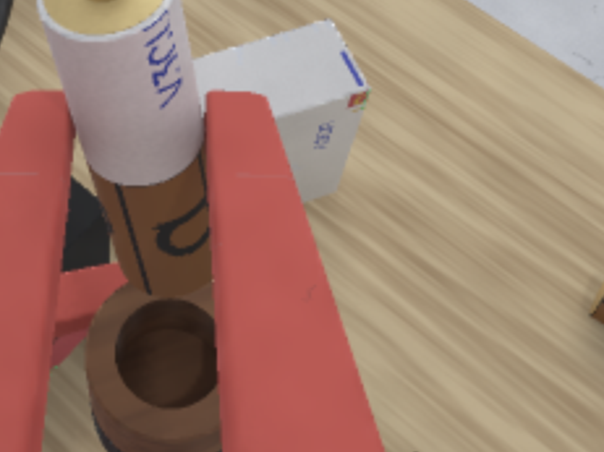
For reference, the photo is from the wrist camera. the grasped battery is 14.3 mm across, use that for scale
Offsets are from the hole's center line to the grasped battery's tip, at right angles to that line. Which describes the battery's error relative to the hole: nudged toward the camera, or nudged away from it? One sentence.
It's nudged away from the camera.

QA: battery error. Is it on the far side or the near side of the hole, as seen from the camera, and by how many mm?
Far side, 5.3 mm

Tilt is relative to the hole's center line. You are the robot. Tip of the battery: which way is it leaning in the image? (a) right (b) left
a

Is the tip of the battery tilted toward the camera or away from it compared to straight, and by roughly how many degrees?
Toward the camera, 8°
